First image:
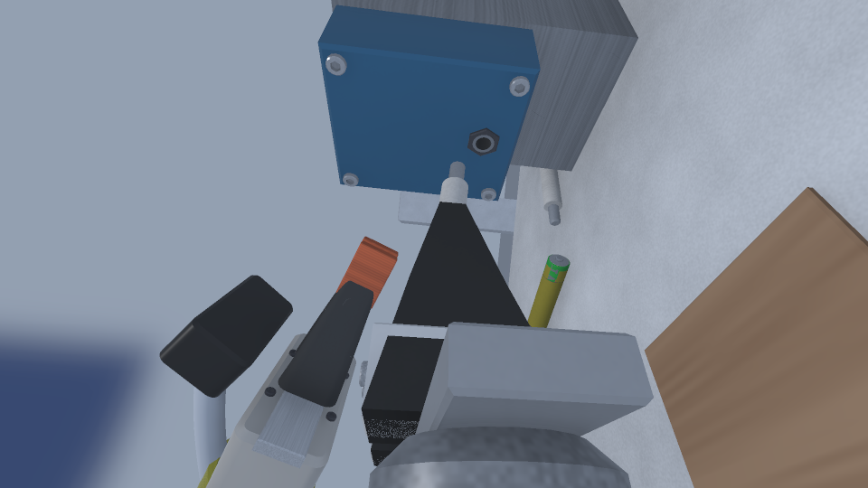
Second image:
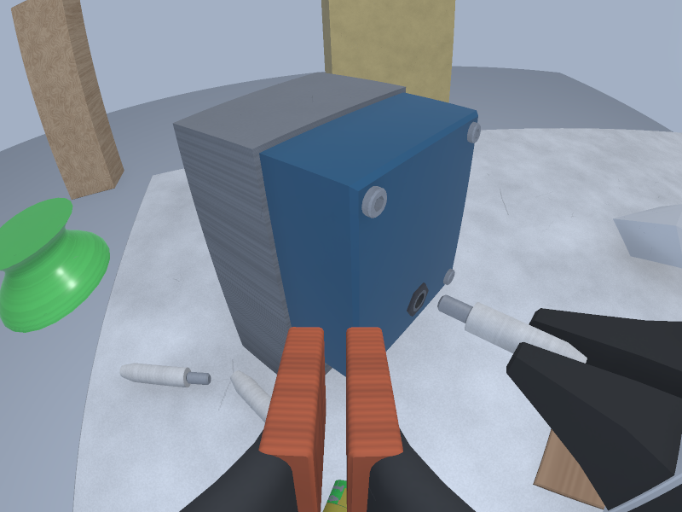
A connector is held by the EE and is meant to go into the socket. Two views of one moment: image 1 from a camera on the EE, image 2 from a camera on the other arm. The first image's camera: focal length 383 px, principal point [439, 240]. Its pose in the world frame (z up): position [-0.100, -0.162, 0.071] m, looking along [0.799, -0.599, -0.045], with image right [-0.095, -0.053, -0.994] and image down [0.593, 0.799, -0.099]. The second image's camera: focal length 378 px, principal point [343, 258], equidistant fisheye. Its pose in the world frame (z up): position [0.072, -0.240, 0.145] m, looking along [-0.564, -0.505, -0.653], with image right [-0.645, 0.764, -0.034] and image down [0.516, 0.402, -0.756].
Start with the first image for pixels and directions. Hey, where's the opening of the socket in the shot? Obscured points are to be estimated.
[483, 143]
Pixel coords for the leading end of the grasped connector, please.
[457, 165]
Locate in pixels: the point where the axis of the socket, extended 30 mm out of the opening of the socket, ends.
[484, 202]
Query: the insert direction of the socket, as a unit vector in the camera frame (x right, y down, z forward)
[0.05, -0.80, 0.60]
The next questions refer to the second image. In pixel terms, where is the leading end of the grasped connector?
[440, 301]
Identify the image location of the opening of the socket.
[419, 300]
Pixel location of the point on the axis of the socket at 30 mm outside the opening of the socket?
[497, 342]
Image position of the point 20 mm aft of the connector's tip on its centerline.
[498, 328]
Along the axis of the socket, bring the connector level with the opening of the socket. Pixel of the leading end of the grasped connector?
[416, 289]
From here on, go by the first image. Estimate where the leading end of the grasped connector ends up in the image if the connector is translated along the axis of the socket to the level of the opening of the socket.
[458, 149]
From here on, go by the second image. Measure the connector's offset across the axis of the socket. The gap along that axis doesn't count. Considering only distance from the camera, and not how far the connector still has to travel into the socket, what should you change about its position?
Move it farther from the camera
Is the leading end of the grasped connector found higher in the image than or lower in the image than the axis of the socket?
higher
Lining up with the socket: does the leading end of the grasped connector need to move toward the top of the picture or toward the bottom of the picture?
down
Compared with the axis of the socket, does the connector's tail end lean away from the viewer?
no
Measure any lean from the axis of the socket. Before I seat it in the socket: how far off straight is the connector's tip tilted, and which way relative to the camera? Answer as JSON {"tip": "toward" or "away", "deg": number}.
{"tip": "away", "deg": 3}
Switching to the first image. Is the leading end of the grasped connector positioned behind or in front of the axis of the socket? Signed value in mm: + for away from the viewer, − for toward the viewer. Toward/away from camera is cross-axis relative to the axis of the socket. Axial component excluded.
+2.6
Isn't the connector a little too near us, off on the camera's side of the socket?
No
